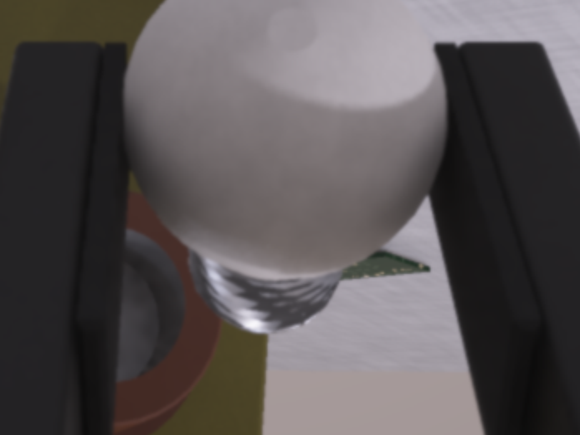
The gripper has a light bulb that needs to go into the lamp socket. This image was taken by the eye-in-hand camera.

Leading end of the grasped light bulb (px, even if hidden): (265, 260)
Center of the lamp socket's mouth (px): (112, 302)
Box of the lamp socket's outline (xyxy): [37, 227, 185, 381]
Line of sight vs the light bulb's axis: 21°
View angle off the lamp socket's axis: 13°
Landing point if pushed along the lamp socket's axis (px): (218, 293)

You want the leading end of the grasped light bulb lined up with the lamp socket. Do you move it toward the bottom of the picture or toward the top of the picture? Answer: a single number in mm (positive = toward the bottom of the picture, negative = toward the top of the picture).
1.5

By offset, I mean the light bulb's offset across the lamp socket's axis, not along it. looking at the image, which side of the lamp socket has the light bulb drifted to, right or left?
right

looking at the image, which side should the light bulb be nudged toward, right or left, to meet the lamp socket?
left

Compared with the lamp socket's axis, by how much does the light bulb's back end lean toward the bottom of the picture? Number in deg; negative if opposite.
-11

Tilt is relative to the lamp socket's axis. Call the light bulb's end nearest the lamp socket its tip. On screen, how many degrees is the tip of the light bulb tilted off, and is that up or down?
11°, down

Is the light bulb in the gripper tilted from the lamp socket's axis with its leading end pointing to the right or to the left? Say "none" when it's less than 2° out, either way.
Right

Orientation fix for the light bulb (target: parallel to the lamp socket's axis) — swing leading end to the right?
No
